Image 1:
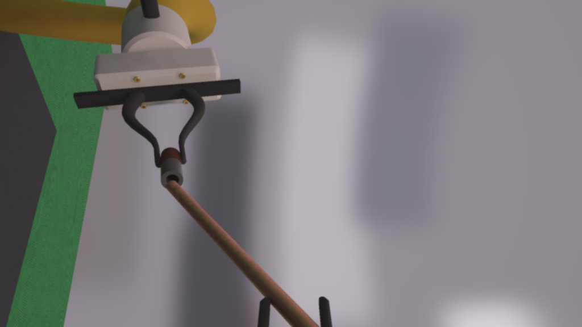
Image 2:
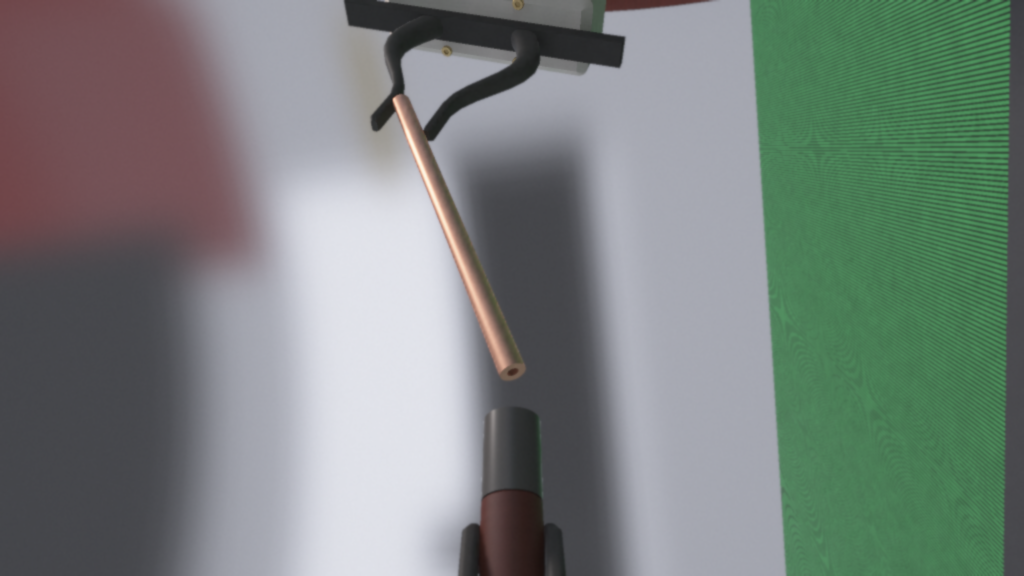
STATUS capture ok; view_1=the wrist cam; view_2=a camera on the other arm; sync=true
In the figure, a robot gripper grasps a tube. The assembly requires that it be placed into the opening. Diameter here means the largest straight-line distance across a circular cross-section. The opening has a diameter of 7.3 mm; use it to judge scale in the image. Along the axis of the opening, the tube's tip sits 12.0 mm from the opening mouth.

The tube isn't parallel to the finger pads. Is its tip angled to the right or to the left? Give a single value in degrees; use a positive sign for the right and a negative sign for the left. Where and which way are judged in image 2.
+37
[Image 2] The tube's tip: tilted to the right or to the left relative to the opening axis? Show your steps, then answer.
Tip at [512, 372]
50 mm back along its center line: [457, 237]
If it were straight, that would be at [512, 231]
The difference has a component of 55.3 px to the left
At about 3.42 px/mm, that's 55.3 / 3.42 = 16.2 mm
Its tail end leans asin(16.2 / 50) = 19° that way, so its tip points to the right
So: right
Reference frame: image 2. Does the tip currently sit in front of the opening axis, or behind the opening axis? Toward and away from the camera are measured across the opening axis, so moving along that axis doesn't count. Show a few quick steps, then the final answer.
Image 2: tip at [512, 372], opening at [512, 421]
Image 1: tip at [171, 185], opening at [172, 180]
Let g be the gap along the axis, d the offset away from image 2's camera, and s the offset to the right in image 2
s ≈ 0.2 mm
In image 2 it looks 11.7 mm out along the axis: 0.86 g - 0.51 d = 11.7
In image 1 it looks 3.1 mm out along the axis: 0.45 g + 0.89 d + 0.09 s = 3.1
Solving: g = 12.0 mm, d = -2.6 mm
So: in front
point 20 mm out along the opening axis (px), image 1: [173, 196]
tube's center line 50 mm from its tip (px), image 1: [209, 226]
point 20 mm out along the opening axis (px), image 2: [512, 351]
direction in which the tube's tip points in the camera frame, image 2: [0.32, 0.70, -0.64]
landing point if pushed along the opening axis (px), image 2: [512, 415]
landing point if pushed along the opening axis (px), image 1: [171, 176]
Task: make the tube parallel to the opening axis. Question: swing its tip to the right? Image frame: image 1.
yes
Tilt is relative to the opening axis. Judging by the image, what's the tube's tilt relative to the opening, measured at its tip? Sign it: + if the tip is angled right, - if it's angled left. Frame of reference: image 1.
-19°
